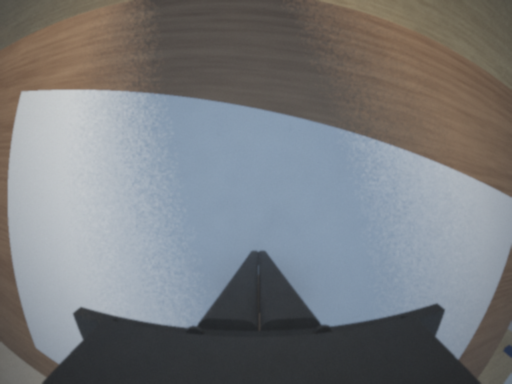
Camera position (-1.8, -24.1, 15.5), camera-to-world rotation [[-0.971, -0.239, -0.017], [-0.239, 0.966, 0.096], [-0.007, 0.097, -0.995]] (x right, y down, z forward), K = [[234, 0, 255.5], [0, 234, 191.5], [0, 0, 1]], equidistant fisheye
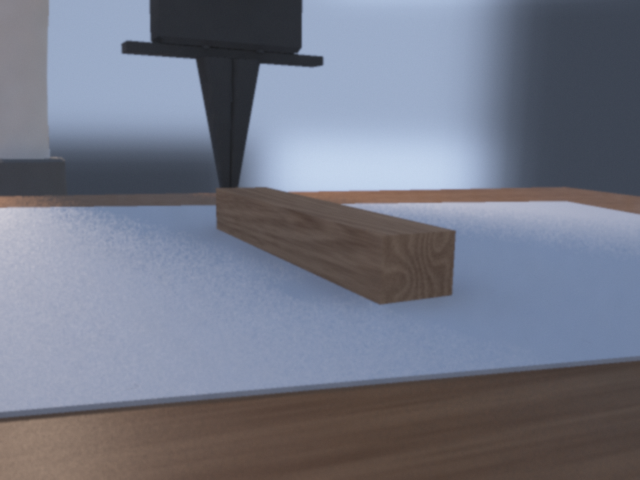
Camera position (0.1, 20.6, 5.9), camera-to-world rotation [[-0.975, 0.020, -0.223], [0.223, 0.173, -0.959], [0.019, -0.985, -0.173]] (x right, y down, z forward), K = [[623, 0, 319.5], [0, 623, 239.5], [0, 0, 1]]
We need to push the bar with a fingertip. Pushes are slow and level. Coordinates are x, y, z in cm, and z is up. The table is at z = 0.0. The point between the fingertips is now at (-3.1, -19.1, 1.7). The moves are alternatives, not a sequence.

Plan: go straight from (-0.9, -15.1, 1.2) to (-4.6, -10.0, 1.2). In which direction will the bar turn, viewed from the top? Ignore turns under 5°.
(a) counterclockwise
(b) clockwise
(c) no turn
b

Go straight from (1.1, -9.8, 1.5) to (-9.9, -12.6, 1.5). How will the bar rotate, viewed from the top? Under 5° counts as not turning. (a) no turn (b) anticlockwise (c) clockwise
c

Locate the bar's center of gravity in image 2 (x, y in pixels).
(306, 229)

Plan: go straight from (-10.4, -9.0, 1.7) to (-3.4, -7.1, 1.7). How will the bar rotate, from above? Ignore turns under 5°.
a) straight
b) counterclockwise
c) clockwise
c

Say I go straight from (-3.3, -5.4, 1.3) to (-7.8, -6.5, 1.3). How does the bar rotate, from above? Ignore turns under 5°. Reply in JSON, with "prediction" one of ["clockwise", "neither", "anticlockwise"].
{"prediction": "anticlockwise"}

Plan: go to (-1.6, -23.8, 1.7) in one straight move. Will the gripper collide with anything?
No.
